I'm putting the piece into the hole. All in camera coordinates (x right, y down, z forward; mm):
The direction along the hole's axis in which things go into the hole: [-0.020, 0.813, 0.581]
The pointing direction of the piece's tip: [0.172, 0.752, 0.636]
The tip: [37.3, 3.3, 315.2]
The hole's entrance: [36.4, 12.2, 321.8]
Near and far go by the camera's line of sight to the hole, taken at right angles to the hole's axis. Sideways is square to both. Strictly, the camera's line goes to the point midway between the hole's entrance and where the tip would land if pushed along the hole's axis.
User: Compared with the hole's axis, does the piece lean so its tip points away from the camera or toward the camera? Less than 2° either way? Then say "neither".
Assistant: away
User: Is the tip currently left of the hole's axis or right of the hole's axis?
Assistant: right
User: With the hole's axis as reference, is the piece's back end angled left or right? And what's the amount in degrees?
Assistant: 10° left
